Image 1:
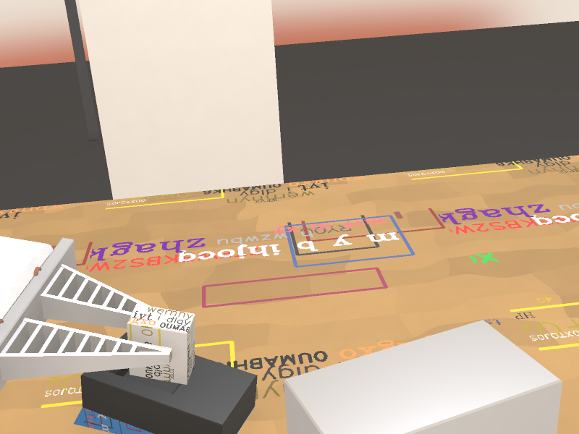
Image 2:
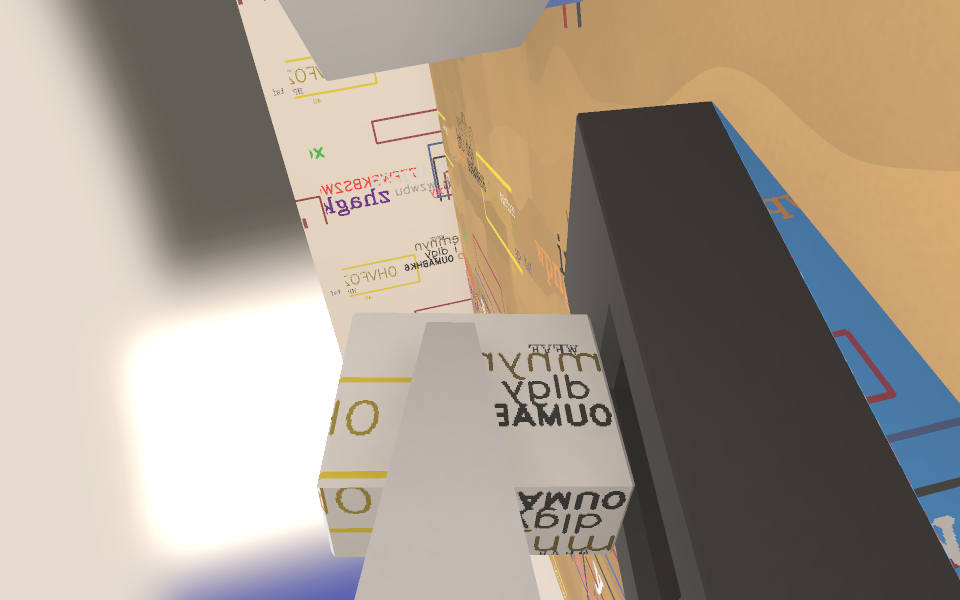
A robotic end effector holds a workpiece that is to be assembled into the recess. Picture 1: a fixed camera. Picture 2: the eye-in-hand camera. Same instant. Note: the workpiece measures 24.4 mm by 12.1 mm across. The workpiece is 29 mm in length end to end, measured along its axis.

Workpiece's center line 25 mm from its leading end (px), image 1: (161, 325)
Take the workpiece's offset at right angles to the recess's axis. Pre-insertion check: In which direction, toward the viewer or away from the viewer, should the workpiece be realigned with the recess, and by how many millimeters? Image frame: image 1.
Away from the viewer, 2.6 mm
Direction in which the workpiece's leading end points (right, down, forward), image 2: [1.00, 0.01, 0.05]
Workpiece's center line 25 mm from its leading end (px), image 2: (379, 424)
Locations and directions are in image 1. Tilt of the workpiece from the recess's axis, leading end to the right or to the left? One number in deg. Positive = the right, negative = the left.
1
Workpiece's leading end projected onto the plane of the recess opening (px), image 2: (617, 422)
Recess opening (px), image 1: (151, 370)
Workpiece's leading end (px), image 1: (162, 370)
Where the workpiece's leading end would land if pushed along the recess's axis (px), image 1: (162, 373)
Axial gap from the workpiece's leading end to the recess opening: 1.9 mm
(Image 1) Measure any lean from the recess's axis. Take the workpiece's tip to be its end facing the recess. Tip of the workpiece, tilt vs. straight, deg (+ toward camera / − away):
-6°
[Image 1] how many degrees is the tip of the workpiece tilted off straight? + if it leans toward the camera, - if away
-6°
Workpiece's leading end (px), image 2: (600, 424)
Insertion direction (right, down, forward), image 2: [1.00, -0.09, -0.01]
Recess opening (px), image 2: (627, 465)
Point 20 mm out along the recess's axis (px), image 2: (443, 481)
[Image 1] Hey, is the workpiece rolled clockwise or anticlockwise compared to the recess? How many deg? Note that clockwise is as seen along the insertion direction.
Anticlockwise, 13°
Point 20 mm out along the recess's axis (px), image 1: (151, 331)
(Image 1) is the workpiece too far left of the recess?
no
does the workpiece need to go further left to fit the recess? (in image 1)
yes
